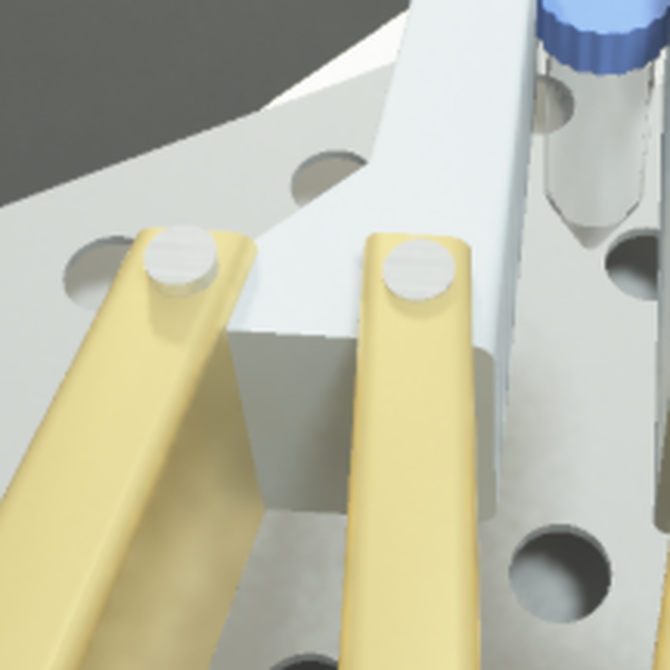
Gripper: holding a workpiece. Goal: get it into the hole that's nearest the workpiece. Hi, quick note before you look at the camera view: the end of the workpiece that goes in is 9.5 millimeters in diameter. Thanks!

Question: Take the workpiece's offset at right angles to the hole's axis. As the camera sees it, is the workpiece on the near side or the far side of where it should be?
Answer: the far side

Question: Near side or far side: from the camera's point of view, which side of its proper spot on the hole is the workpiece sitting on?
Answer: Far side

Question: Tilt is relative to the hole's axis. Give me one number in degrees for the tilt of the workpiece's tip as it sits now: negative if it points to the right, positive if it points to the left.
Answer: -1.5°

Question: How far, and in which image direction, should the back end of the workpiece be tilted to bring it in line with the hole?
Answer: 1.5° to the right

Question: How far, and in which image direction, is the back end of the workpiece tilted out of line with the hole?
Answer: 1.5° to the left
